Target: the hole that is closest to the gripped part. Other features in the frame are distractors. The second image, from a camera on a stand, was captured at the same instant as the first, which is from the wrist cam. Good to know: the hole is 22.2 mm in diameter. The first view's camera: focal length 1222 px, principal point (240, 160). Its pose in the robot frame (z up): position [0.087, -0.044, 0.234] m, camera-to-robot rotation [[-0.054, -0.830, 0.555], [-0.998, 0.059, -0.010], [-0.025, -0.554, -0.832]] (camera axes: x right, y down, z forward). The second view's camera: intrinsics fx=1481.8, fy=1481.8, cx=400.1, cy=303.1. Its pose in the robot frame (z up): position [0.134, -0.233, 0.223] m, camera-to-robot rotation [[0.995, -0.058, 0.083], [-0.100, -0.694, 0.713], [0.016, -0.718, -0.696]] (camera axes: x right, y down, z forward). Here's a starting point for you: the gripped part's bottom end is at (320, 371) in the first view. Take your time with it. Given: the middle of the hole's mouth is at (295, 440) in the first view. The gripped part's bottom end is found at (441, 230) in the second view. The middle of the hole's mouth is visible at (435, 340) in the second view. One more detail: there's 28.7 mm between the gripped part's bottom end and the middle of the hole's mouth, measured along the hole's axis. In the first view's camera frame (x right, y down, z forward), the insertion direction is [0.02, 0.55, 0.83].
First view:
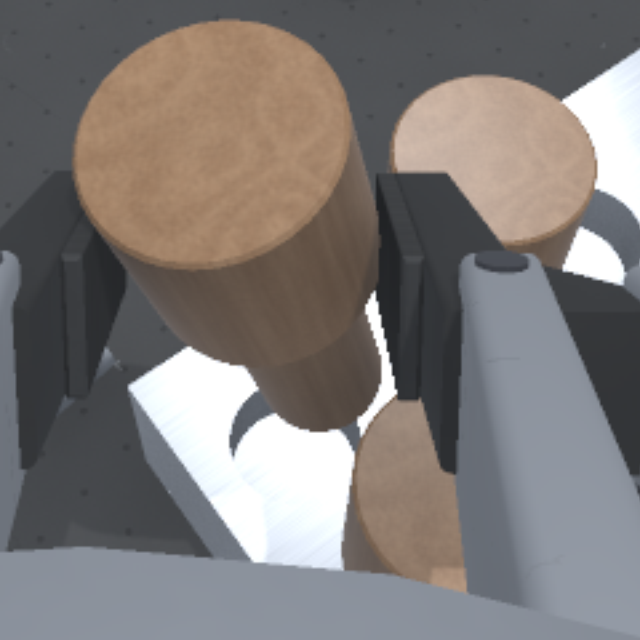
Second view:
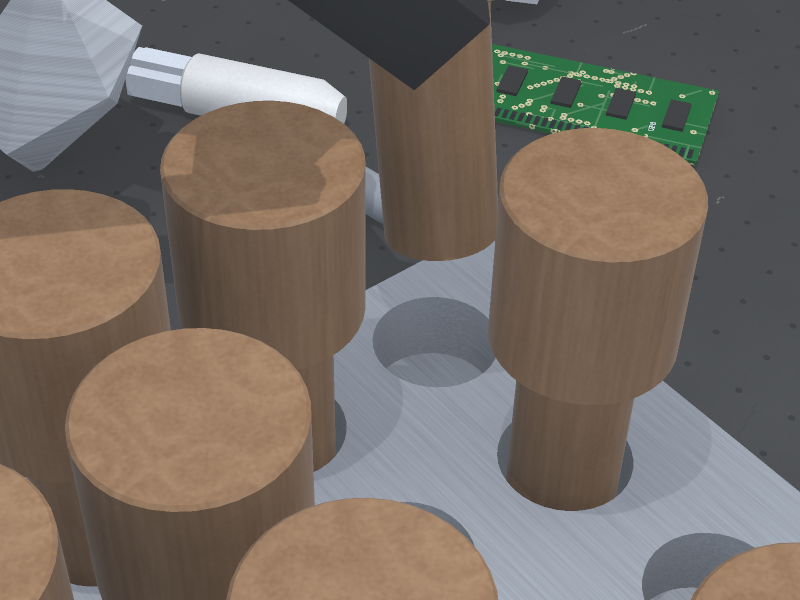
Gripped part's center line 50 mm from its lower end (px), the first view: (251, 227)
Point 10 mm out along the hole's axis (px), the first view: (296, 417)
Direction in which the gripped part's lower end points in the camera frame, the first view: [0.21, 0.48, 0.85]
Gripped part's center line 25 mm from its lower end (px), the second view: (432, 88)
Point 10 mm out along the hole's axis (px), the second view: (437, 299)
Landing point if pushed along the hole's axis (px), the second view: (435, 354)
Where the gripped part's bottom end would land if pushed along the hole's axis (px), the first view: (315, 441)
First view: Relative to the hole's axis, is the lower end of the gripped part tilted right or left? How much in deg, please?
Right, 10.6°
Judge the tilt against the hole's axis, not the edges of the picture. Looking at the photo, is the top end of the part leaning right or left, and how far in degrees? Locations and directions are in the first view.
Left, 10.6°
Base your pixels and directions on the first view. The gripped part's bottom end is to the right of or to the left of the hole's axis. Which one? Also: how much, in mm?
Right, 3.4 mm
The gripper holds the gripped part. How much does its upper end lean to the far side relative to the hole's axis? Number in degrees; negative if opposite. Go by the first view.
-5.4
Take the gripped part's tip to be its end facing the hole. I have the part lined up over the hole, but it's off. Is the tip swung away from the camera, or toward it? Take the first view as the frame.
Away from the camera.
